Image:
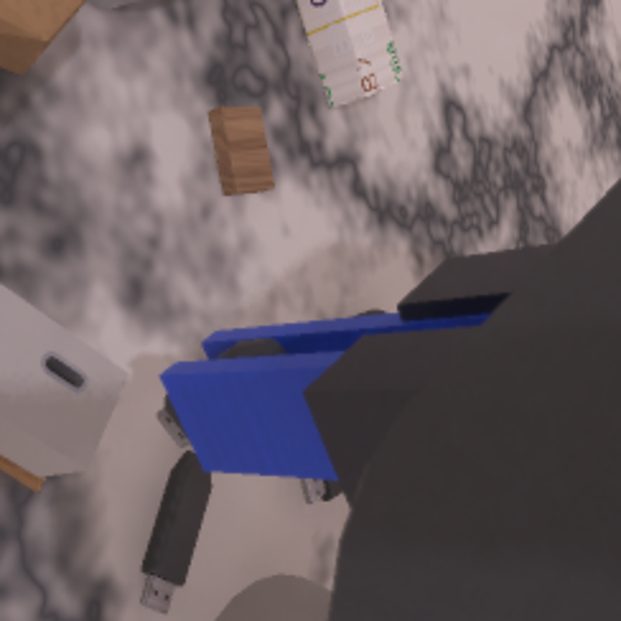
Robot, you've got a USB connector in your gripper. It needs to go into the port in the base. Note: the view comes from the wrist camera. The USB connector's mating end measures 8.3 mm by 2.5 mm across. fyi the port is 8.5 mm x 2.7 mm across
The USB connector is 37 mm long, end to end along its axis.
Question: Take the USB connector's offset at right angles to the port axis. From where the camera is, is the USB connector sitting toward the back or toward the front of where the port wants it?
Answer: back
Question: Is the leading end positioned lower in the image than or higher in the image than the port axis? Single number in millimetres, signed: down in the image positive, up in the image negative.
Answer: 14.8
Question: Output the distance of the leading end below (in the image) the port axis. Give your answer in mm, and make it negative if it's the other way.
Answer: 14.8
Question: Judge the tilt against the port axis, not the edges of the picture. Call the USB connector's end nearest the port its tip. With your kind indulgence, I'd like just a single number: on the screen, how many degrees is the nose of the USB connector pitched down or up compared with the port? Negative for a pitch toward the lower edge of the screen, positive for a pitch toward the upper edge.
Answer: -11.6°
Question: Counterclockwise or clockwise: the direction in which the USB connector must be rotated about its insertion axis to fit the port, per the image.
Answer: counterclockwise
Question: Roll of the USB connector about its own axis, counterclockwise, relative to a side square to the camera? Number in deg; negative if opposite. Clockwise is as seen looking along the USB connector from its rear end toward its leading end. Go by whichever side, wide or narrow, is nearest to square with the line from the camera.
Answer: 6.4
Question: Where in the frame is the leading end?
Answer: [171, 429]
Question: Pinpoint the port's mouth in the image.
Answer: [64, 372]
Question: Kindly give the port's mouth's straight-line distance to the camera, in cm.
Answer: 17.0 cm
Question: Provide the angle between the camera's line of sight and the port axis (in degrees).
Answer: 31.7
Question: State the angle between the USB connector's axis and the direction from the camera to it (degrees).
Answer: 30.9
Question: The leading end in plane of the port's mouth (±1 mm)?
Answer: No
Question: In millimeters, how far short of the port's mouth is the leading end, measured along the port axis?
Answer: 10.2 mm
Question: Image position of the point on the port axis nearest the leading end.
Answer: [94, 363]
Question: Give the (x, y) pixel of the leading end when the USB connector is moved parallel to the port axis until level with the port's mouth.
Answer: [140, 434]
